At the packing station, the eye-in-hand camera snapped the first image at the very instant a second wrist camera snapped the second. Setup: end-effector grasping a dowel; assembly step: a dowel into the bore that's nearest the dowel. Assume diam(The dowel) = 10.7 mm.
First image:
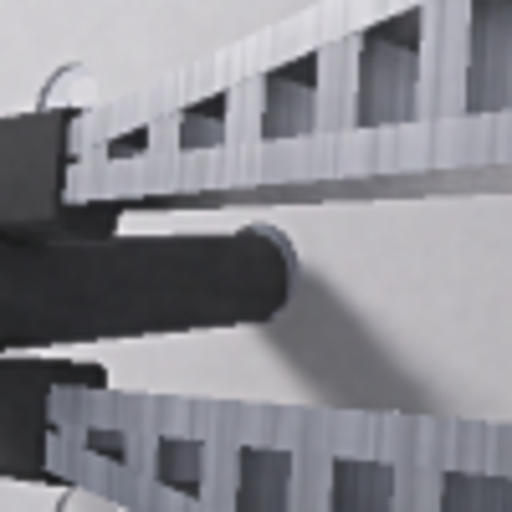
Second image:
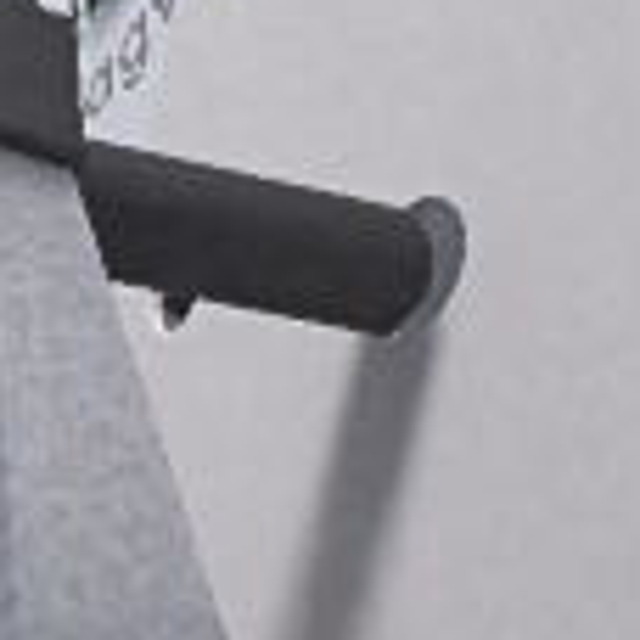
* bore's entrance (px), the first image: [254, 274]
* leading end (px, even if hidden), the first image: [257, 277]
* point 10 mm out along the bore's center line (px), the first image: [199, 264]
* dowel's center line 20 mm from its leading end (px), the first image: [139, 286]
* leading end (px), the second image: [406, 275]
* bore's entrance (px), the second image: [414, 265]
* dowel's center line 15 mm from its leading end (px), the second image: [238, 239]
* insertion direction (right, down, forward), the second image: [0.90, 0.29, 0.33]
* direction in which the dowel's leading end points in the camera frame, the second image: [0.96, 0.19, 0.22]
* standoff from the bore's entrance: 0.0008 m
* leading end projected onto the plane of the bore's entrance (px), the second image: [413, 278]
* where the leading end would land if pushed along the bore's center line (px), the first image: [261, 277]
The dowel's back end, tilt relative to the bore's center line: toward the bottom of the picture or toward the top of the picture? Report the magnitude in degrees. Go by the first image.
9 degrees down
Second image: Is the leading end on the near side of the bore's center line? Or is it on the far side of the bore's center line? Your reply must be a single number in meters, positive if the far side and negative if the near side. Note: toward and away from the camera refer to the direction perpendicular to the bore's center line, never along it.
-0.0005
